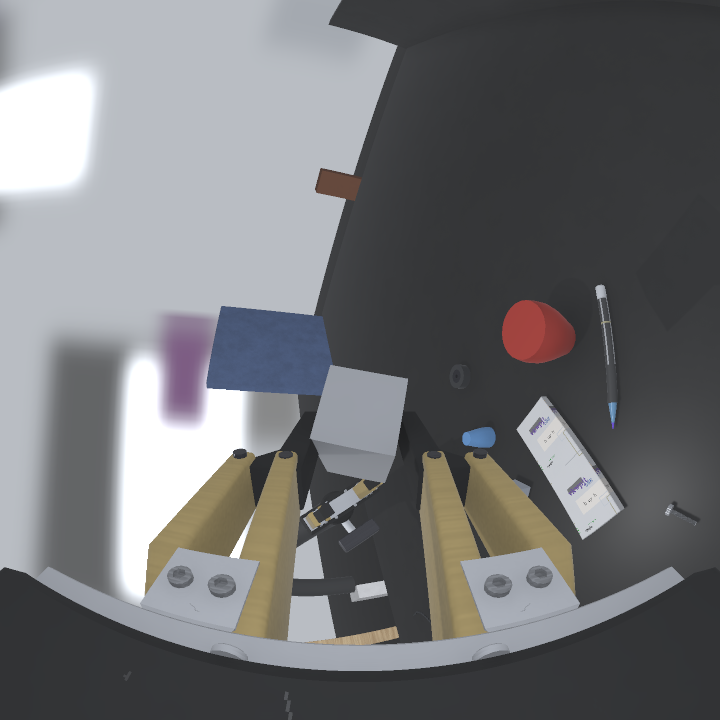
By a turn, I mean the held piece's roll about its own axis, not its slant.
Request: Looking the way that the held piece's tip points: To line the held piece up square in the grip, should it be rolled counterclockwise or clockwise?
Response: counterclockwise

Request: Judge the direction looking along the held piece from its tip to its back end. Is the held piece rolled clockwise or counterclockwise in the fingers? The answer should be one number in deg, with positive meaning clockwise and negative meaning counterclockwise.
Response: -12
